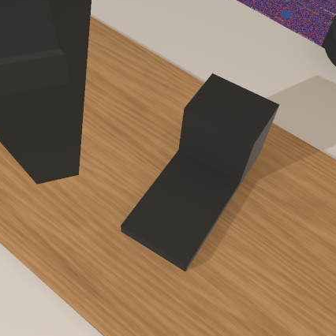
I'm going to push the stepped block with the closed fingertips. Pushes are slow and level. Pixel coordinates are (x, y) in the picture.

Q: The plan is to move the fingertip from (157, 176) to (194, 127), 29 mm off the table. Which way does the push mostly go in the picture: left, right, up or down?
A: up

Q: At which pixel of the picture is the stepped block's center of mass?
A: (214, 150)

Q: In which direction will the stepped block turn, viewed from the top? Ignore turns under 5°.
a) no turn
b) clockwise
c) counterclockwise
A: b
